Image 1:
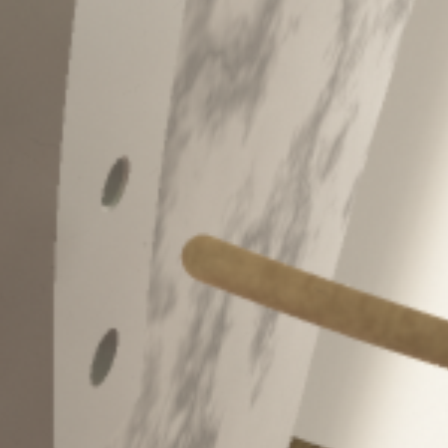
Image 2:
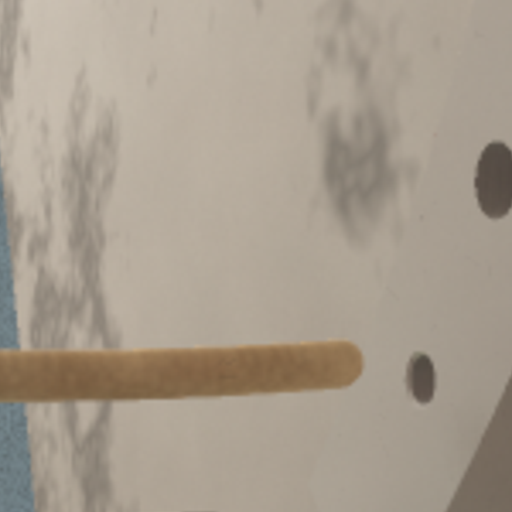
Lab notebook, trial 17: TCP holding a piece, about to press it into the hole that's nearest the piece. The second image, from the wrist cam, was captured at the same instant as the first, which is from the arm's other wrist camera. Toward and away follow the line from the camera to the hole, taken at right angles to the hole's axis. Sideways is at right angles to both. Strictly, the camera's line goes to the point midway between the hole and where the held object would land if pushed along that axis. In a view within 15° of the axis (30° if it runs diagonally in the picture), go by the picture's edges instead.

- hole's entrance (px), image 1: [116, 184]
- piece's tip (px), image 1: [183, 249]
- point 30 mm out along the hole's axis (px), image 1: [362, 278]
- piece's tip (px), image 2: [360, 362]
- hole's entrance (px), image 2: [419, 380]
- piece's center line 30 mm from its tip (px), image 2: [94, 375]
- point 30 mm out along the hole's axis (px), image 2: [172, 398]
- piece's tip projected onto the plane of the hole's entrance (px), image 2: [435, 355]
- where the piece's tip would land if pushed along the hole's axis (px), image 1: [109, 219]

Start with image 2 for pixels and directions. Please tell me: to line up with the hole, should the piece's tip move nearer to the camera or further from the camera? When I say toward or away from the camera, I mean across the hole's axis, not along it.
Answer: further

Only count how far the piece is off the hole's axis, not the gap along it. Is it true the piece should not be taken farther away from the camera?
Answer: No
